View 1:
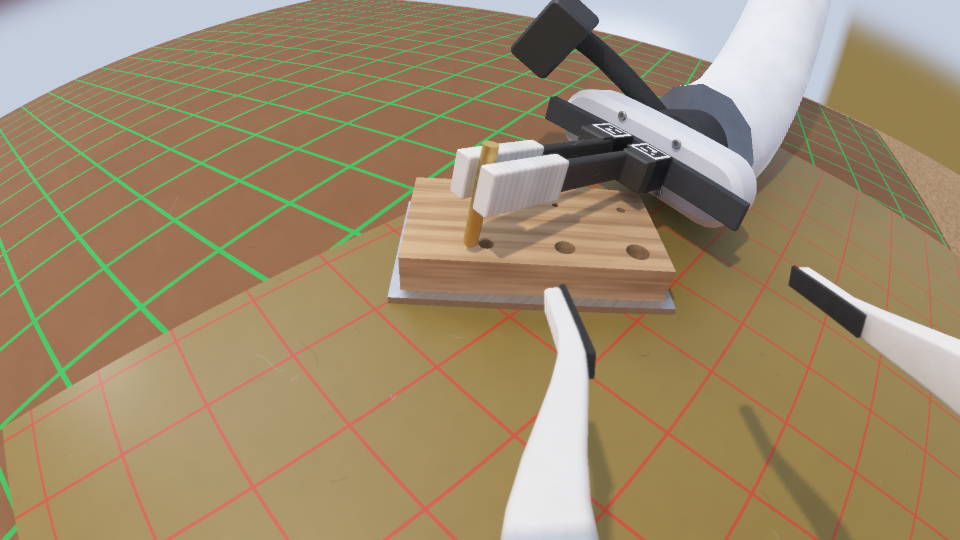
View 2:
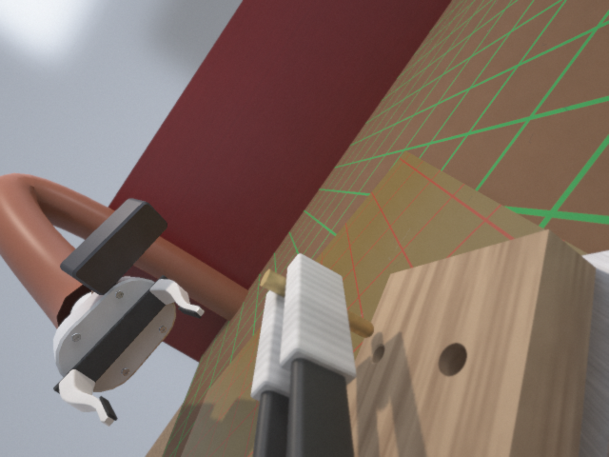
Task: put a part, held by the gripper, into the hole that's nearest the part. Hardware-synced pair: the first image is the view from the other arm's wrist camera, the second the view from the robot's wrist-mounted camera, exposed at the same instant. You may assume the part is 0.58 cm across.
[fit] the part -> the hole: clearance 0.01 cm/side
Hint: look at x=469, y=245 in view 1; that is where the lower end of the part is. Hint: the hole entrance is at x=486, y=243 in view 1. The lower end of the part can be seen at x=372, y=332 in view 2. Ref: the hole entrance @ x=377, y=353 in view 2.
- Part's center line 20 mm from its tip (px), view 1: x=479, y=200
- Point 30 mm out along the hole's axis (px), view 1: x=492, y=176
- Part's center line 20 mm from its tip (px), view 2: x=324, y=307
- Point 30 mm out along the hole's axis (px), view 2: x=301, y=304
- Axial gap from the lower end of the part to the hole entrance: 1.9 mm
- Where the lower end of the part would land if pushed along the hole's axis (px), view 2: x=376, y=335
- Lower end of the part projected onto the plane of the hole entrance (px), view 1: x=469, y=249
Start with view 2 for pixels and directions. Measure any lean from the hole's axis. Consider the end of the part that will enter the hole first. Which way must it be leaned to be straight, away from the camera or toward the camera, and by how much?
Toward the camera, 5°
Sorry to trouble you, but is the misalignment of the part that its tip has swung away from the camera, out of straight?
Yes
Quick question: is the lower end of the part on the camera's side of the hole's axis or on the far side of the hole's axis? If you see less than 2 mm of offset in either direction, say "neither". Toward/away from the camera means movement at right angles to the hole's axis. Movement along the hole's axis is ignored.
Far side
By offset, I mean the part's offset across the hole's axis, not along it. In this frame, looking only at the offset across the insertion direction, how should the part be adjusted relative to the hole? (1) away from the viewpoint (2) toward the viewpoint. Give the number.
2
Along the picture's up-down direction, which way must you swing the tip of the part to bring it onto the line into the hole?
Downward
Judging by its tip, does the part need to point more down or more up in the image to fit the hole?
down
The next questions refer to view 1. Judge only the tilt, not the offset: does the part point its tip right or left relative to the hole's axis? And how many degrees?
7 deg left
